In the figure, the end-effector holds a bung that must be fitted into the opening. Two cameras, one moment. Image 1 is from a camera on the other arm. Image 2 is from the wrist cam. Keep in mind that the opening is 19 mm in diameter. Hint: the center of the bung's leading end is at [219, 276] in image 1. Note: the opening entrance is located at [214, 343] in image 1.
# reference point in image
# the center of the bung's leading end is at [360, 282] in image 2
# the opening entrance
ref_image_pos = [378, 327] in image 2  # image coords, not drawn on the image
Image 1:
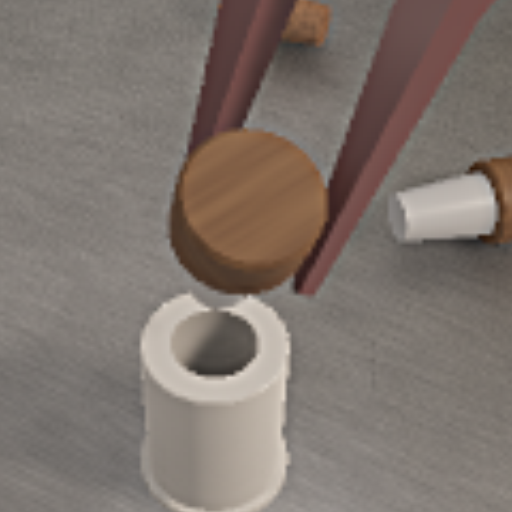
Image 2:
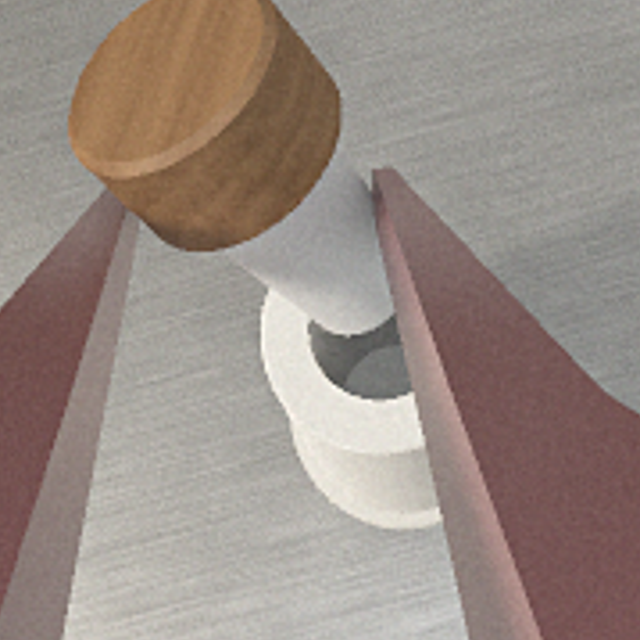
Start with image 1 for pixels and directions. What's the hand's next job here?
Swing the bung's upper end 7° to the left and 25° further from the camera, pivoting on its tip. Shift the bung 0.8 mm to the left. Then slide it straight in.
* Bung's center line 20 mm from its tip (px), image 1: [233, 242]
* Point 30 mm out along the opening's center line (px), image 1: [215, 243]
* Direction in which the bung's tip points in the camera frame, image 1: [-0.16, 0.14, 0.98]
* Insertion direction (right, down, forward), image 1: [-0.03, 0.55, 0.83]
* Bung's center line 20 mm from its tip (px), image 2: [277, 190]
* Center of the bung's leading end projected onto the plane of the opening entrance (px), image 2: [374, 332]
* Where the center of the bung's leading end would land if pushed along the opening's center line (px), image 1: [218, 342]
